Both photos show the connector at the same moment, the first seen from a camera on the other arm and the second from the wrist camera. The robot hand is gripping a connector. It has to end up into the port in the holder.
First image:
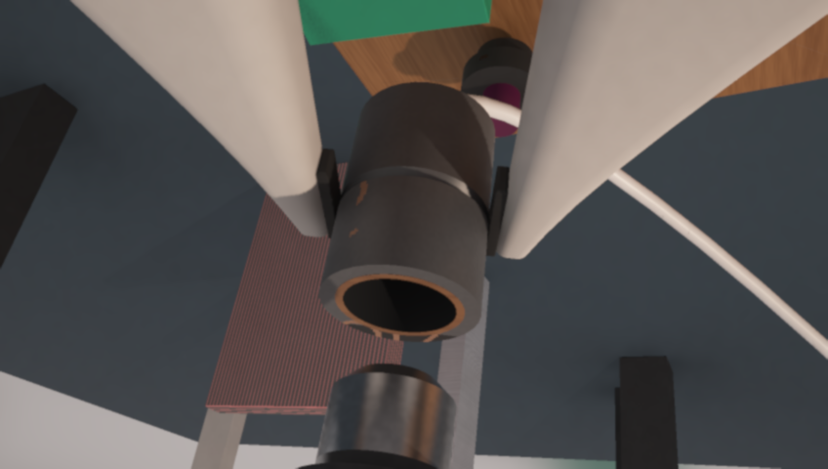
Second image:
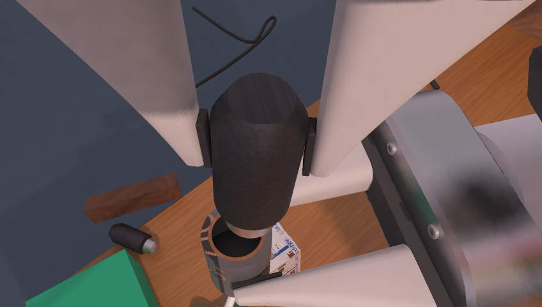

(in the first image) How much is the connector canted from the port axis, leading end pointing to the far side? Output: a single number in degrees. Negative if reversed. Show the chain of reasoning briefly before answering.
If it were straight, the connector would be seen about 70° from end-on
It's seen about 67° from end-on
Its back end leans 70 - 67 = 3° to the near side, so its leading end points to the far side
Answer: 3
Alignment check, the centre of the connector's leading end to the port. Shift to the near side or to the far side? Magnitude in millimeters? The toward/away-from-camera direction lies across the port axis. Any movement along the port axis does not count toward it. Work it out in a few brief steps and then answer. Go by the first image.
The first image: leading end at (396,382), port at (399,307)
The second image: leading end at (250,217), port at (236,233)
Let g be the gap along the axis, d the offset away from the first image's camera, and s the offset to the right in the first image
s ≈ 1.1 mm
In the first image it looks 9.7 mm out along the axis: 0.89 g + 0.45 d = 9.7
In the second image it looks 4.6 mm across the axis (right is positive): -1.0 d + 0.05 s = 4.6
Solving: g = 13.2 mm, d = -4.5 mm
Answer: far side, 4.5 mm
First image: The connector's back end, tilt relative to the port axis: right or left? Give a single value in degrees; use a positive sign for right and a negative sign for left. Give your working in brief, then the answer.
Leading end at (396,382)
10 mm back along its center line: (384,460)
If it were straight, that would be at (384,461)
The difference has a component of 0.6 px left
At about 8.28 px/mm, that's 0.6 / 8.28 = 0.1 mm
Its back end leans asin(0.1 / 10) = 1° that way, so its leading end points right
Answer: -1
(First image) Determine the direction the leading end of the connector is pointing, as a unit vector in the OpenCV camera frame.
[0.13, -0.80, 0.59]
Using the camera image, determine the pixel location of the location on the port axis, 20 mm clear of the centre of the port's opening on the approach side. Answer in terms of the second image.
(234,206)
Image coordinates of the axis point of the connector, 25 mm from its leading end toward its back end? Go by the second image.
(254,174)
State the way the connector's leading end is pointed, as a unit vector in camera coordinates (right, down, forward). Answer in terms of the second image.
[-0.08, 0.57, 0.82]
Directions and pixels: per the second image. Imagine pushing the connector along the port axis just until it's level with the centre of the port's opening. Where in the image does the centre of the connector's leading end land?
(250,234)
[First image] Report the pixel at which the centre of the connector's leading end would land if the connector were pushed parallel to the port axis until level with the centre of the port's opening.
(409,293)
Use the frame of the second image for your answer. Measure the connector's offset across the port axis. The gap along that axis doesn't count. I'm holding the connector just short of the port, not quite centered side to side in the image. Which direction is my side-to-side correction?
Leftward.
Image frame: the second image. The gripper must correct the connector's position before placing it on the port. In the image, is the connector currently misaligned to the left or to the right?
To the right
